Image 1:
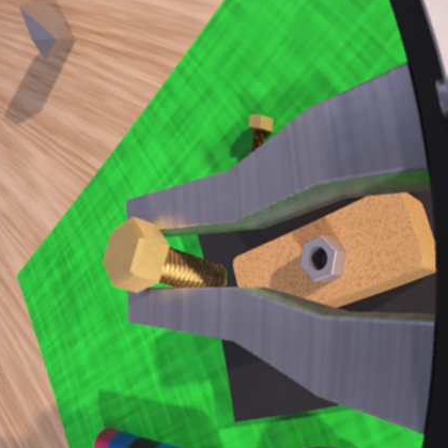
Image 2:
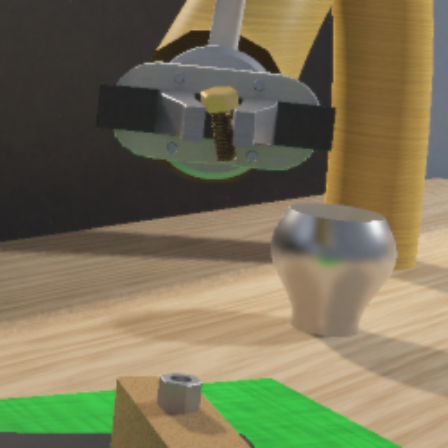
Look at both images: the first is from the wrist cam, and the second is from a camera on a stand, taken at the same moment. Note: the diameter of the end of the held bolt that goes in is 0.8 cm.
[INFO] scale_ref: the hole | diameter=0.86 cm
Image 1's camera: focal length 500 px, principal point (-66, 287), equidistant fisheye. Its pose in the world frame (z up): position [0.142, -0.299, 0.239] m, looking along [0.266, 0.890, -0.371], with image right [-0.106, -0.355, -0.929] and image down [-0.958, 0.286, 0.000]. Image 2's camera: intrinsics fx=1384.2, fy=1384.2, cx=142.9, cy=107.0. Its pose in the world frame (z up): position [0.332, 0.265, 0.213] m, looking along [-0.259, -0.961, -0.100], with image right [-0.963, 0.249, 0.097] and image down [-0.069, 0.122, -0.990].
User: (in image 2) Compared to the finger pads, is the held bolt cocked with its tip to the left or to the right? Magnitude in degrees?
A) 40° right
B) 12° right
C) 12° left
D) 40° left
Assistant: B

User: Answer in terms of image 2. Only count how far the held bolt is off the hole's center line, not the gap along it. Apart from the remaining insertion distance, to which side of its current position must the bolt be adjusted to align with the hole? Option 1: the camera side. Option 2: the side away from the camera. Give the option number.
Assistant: 1

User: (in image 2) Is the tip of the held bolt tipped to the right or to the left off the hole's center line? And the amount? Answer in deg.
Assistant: 12° right

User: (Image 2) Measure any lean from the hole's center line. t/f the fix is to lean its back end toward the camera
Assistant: false

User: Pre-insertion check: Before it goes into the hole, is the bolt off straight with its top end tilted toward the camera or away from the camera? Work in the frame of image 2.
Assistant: Its top end is tilted 10° toward the camera.
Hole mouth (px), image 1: (317, 258)
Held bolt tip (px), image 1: (215, 281)
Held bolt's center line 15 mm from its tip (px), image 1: (167, 265)
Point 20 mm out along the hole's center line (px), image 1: (294, 255)
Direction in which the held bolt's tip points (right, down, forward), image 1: [0.95, 0.21, 0.21]
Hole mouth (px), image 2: (180, 378)
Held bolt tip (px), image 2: (226, 159)
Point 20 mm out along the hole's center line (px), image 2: (186, 327)
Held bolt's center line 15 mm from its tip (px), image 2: (222, 121)
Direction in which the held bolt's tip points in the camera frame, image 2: [0.13, 0.96, 0.25]
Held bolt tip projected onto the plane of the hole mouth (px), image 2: (204, 372)
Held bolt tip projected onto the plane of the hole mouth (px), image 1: (345, 283)
